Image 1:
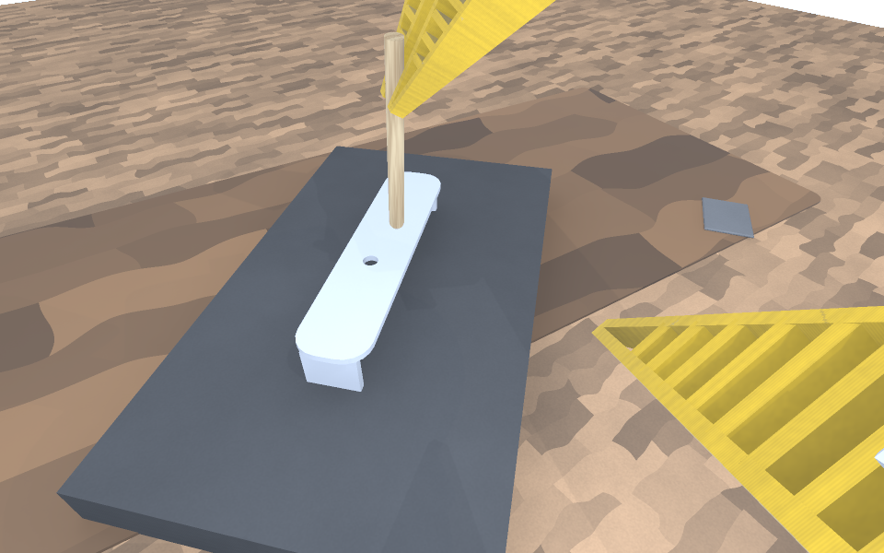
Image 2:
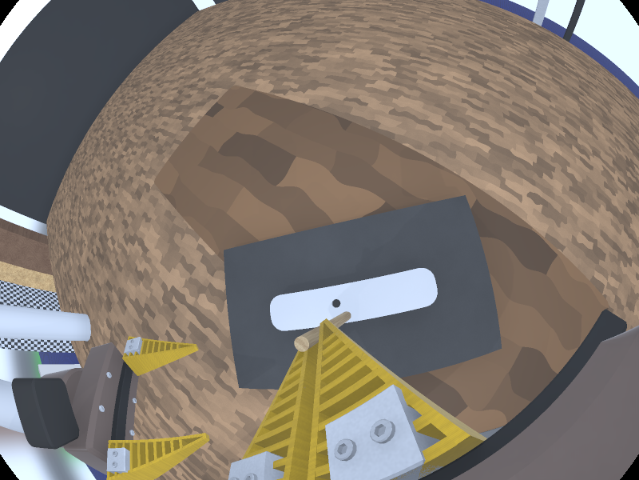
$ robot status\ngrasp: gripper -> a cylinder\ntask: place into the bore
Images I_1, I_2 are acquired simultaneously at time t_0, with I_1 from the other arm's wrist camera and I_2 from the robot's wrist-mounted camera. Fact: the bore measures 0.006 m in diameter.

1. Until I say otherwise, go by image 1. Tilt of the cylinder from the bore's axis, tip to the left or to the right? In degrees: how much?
Left, 2°
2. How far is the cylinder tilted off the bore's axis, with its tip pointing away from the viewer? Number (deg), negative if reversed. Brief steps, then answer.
Tip at x=396, y=226
50 mm back along its center line: x=395, y=107
If it were straight, that would be at x=387, y=98
The difference has a component of 8.6 px toward the viewer
At about 1.28 px/mm, that's 8.6 / 1.28 = 6.7 mm
Its tail end leans asin(6.7 / 50) = 8° that way, so its tip points away from the viewer
=> +8
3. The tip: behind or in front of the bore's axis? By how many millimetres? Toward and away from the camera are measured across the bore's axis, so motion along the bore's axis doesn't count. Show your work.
Tip at x=396, y=226, bore at x=370, y=260
Gap along the axis ≈ 11.9 mm
Pushed straight in, it lands at x=398, y=251
Its miss has a component of 6.9 px away from the viewer
Scale that way ≈ 1.57 px/mm
Offset = 6.9 / 1.57 = 4.4 mm
=> Behind, 4.4 mm
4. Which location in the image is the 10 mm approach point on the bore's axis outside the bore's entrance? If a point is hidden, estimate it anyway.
x=368, y=240
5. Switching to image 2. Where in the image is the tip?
x=347, y=315
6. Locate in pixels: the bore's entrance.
x=336, y=303
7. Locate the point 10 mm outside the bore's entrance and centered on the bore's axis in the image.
x=333, y=303
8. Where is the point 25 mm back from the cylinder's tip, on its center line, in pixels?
x=337, y=322
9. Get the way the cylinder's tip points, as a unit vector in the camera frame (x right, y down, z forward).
[0.33, 0.15, 0.93]
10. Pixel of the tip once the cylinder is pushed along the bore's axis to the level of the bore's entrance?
x=349, y=314
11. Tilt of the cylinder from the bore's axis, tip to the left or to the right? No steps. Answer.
Right
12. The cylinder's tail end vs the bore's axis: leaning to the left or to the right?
Left
